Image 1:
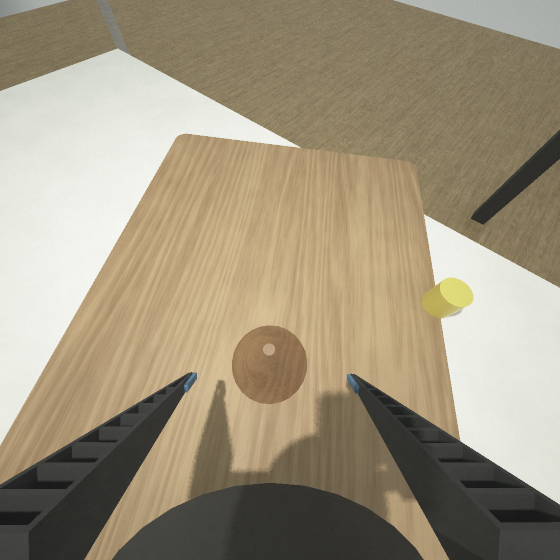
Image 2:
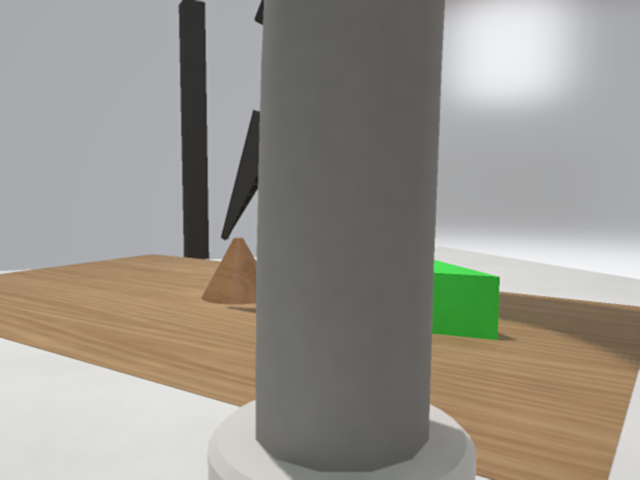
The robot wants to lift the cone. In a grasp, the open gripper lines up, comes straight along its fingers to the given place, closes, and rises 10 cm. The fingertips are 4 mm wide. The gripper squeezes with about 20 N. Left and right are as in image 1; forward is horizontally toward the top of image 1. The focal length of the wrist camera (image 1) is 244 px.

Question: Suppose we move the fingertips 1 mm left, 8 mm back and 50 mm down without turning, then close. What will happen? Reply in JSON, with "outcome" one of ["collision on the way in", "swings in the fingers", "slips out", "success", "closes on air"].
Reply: {"outcome": "slips out"}

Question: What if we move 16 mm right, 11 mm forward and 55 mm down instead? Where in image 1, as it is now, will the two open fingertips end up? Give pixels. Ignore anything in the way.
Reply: [234, 369] and [346, 370]

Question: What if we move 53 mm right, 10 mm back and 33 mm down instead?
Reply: [277, 394] and [404, 395]

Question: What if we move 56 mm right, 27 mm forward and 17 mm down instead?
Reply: [282, 341] and [408, 342]
